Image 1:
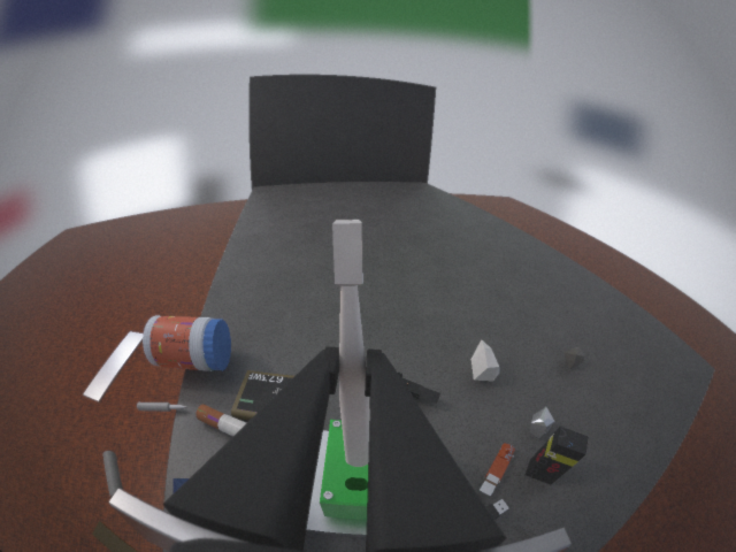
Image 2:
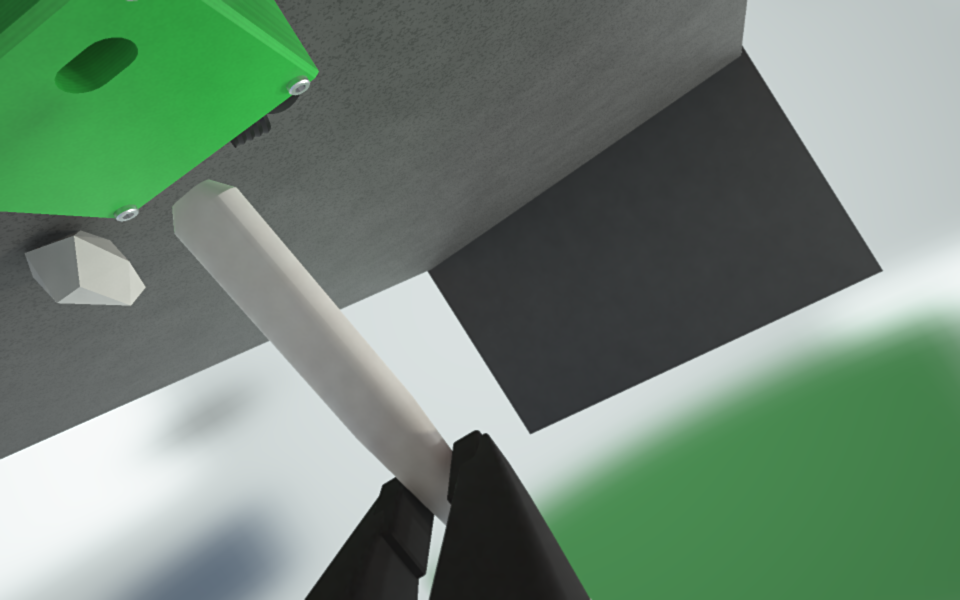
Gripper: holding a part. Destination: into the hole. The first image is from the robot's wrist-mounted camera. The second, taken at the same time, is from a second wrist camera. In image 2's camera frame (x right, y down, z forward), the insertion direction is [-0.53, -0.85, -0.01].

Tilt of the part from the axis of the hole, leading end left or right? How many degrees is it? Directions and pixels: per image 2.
9° left

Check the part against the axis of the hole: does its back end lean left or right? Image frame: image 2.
Right

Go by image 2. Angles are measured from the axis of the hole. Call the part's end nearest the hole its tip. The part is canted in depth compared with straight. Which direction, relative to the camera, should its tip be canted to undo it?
Away from the camera

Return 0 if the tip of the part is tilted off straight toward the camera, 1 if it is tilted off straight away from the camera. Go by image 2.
0

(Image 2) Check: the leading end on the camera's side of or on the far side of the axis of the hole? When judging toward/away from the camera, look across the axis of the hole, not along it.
Far side

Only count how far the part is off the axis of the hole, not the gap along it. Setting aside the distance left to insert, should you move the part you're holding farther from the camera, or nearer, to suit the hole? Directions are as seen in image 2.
Nearer

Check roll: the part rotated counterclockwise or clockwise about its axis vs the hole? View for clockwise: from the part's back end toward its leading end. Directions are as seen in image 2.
Counterclockwise

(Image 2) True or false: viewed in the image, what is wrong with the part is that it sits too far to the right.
True

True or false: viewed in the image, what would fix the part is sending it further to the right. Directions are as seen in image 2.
False
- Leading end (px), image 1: (358, 463)
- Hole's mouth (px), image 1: (356, 484)
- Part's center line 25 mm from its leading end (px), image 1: (356, 438)
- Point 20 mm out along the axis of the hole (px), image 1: (357, 474)
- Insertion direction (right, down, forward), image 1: [-0.05, 0.88, 0.48]
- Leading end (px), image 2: (191, 193)
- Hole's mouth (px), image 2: (97, 66)
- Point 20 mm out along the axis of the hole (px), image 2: (156, 160)
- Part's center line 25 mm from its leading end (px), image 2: (279, 296)
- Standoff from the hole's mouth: 26.4 mm
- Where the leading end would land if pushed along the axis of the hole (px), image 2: (116, 75)
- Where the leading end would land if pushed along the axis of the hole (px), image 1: (357, 477)

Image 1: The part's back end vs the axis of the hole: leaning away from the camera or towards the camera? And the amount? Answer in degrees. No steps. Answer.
12° away

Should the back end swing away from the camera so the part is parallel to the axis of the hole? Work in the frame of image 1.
No

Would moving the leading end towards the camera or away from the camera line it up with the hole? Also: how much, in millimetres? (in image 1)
5.0 mm towards
